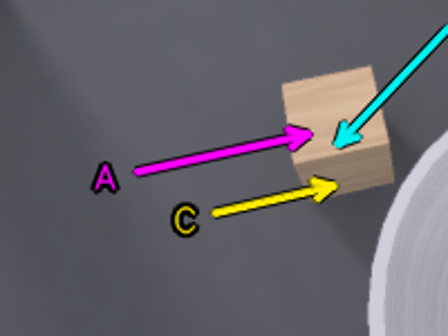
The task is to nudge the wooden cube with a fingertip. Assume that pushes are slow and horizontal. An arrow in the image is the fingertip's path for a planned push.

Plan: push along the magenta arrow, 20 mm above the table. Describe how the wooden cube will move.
It slides along with almost no turn.
